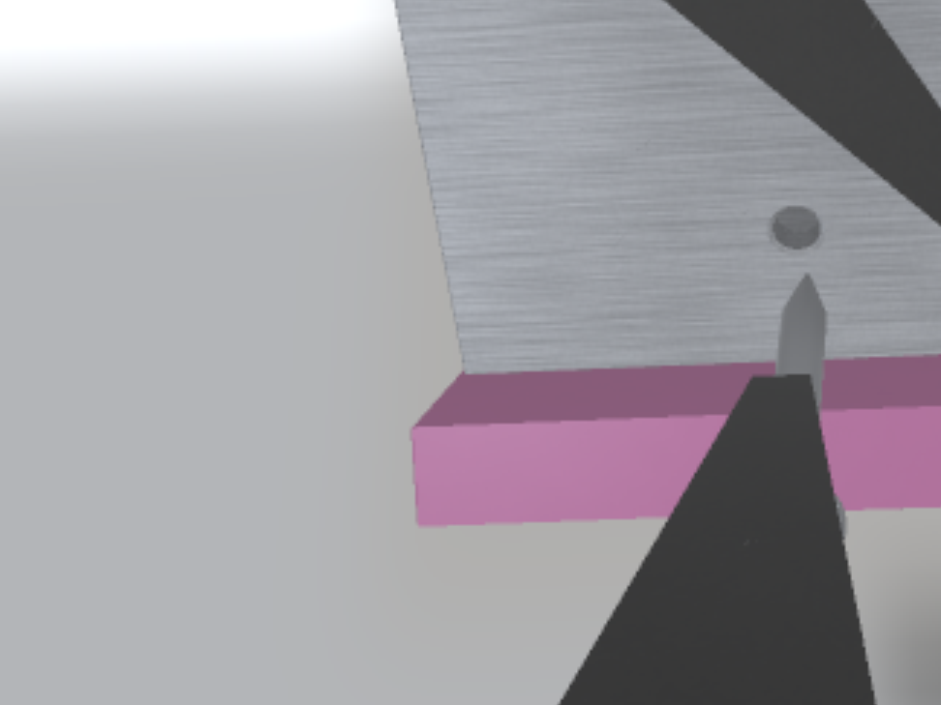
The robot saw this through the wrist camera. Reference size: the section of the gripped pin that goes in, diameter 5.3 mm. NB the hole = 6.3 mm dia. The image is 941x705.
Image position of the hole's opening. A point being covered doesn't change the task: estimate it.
[796, 230]
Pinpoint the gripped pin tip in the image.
[807, 276]
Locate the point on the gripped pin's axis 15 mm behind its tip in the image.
[800, 353]
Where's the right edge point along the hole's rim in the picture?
[820, 233]
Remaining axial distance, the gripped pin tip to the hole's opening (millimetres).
10.3 mm
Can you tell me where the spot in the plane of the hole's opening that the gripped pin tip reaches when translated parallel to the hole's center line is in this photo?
[811, 230]
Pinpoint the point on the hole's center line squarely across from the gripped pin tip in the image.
[791, 276]
